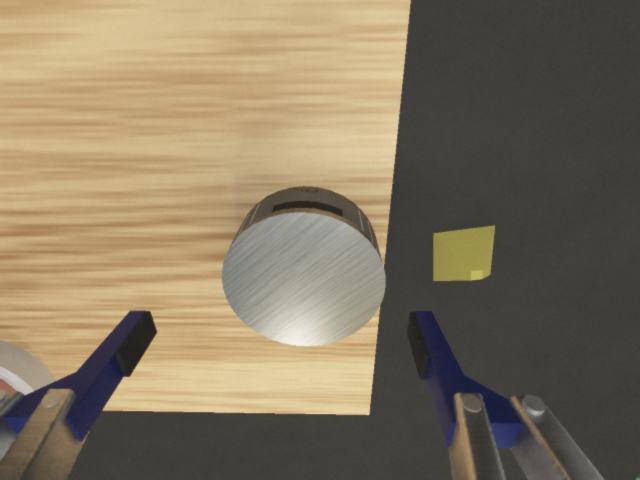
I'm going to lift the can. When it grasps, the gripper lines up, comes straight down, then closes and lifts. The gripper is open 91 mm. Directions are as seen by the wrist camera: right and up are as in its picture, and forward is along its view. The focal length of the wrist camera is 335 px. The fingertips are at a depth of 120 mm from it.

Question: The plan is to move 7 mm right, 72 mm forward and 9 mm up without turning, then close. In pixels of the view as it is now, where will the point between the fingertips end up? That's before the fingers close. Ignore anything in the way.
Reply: (307, 275)

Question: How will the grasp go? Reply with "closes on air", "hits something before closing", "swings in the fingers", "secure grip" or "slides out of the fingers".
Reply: secure grip

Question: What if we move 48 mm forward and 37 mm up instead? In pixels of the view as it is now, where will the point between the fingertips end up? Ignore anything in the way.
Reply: (291, 223)

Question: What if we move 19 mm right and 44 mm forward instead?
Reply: (329, 299)

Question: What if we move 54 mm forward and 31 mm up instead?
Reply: (292, 237)

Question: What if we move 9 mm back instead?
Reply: (276, 328)
